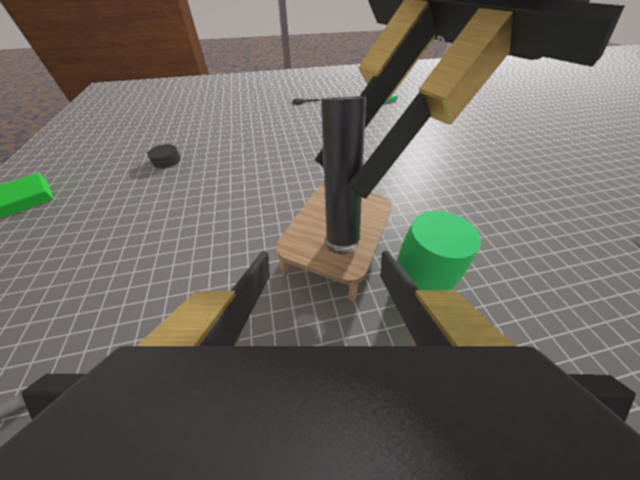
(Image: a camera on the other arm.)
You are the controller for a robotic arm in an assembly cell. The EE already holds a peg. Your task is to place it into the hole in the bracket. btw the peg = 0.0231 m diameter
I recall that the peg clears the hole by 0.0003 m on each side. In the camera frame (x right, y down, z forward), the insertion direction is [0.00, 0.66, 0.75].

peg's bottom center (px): (343, 237)
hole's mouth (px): (341, 241)
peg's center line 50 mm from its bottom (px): (343, 163)
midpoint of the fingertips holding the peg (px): (339, 179)
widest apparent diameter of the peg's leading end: 34 px
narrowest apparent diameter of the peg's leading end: 18 px
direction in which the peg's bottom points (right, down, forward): [0.04, 0.84, 0.53]
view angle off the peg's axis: 59 degrees
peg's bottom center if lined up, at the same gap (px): (341, 237)
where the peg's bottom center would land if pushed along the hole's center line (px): (342, 241)
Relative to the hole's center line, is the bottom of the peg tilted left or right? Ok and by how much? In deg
right, 4 degrees
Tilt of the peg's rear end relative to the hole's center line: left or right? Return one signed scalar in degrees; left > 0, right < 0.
4
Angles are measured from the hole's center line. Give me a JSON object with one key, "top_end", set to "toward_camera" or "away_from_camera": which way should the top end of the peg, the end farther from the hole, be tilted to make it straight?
{"top_end": "toward_camera"}
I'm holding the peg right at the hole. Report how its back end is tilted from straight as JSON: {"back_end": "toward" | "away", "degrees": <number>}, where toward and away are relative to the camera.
{"back_end": "away", "degrees": 16}
